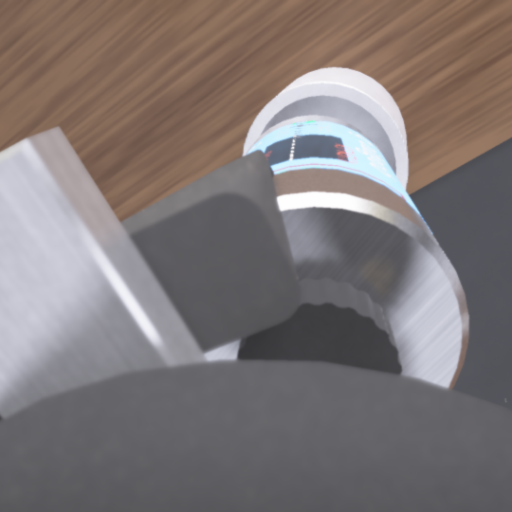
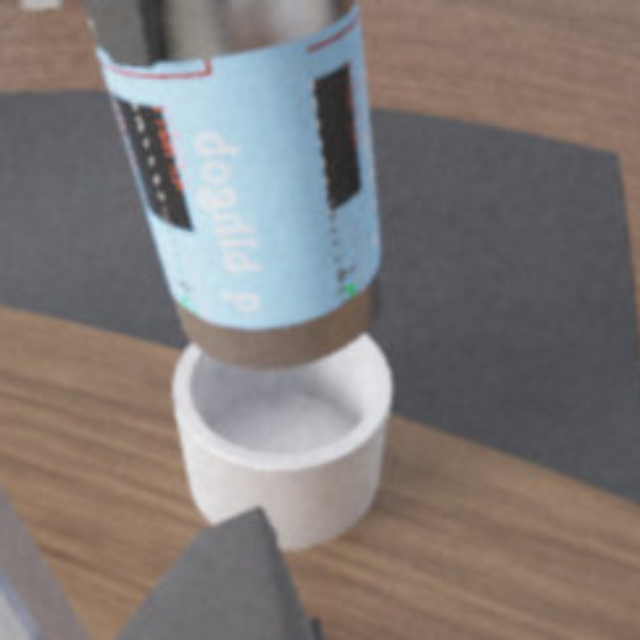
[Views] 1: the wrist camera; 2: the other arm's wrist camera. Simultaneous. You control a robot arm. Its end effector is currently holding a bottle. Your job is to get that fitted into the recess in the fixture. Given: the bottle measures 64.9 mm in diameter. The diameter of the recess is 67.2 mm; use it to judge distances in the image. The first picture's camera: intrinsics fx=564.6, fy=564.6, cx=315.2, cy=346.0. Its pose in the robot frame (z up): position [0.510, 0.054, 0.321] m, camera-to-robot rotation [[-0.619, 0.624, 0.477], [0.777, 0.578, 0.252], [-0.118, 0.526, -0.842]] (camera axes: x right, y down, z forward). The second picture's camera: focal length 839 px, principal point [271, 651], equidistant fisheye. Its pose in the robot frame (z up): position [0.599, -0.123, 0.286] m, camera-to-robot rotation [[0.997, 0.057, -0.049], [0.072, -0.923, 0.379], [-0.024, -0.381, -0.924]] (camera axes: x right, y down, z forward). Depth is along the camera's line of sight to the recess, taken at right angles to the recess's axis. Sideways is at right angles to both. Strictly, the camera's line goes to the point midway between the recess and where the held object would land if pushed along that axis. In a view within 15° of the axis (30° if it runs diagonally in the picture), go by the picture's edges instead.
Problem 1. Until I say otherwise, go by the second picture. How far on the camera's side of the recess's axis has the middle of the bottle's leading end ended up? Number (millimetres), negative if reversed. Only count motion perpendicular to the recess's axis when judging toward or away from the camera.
-0.3
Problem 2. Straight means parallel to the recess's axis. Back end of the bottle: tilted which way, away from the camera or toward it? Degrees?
Away from the camera, 4.1°
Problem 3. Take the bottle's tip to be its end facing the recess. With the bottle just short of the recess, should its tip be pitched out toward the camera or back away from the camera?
Back away from the camera
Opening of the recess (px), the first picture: [323, 173]
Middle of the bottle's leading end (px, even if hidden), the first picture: [313, 199]
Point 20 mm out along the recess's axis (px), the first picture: [318, 185]
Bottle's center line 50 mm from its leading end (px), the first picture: [314, 236]
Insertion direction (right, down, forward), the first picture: [0.12, -0.53, 0.84]
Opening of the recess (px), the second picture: [282, 380]
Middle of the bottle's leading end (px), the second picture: [282, 304]
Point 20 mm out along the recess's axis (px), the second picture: [281, 342]
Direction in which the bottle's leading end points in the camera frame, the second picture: [0.15, 0.44, 0.89]
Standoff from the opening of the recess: 37.7 mm
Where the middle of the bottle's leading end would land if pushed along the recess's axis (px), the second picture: [283, 379]
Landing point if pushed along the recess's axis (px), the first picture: [323, 174]
